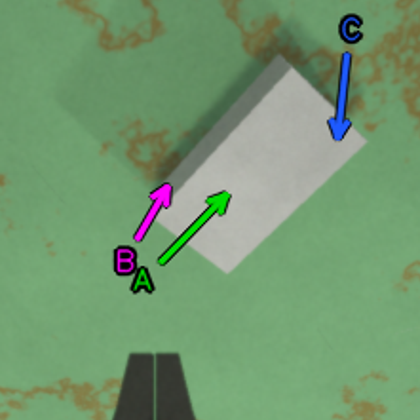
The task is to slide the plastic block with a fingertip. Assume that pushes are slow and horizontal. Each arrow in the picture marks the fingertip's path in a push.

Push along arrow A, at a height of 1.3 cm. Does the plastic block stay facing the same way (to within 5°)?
Yes
